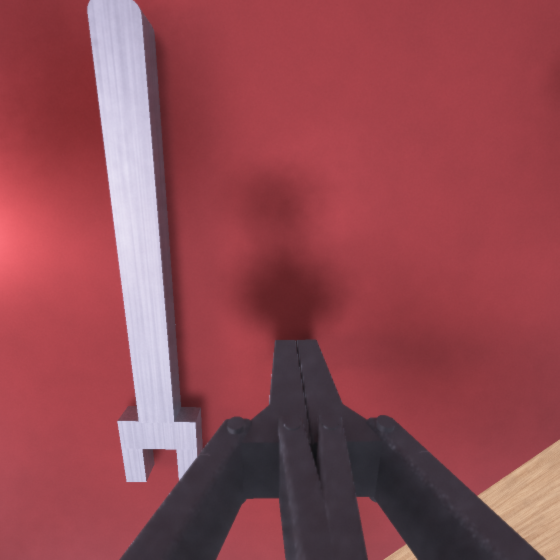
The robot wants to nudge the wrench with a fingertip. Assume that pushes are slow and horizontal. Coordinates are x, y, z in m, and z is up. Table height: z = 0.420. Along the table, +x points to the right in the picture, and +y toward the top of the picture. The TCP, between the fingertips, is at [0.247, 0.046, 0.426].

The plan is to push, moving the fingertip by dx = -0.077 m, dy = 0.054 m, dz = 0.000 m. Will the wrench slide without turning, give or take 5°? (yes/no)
no
